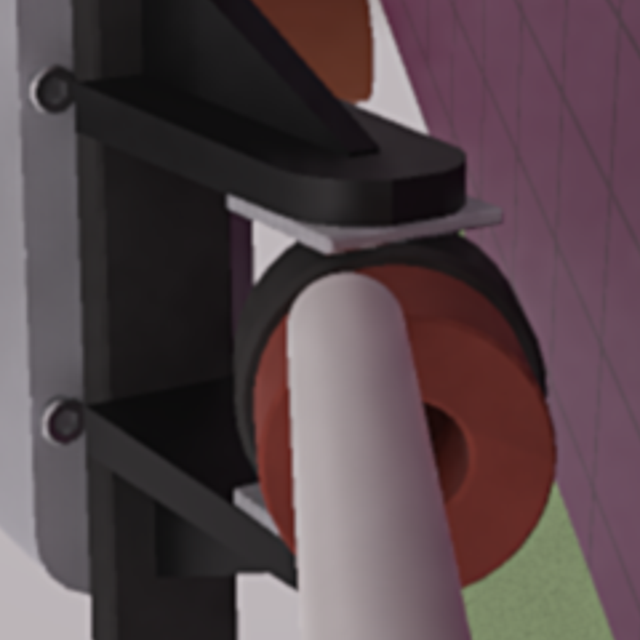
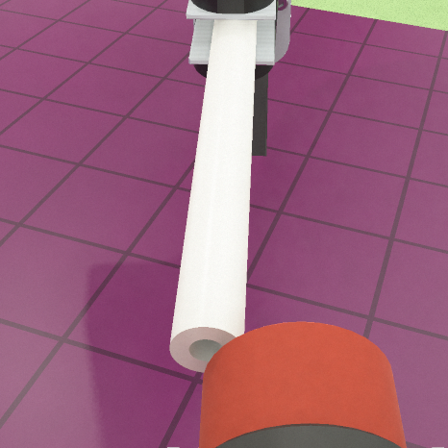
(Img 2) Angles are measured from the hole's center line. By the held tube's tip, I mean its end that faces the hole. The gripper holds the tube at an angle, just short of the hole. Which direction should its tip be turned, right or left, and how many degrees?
Right, 2 degrees
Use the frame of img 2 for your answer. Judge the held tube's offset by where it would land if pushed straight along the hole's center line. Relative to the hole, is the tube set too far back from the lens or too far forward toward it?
Too far forward toward the lens, 4.6 mm.
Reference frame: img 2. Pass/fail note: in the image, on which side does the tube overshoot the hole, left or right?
Left
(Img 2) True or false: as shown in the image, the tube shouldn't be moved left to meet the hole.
True
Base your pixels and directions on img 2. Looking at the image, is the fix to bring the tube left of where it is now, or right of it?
The fix is to bring it right.
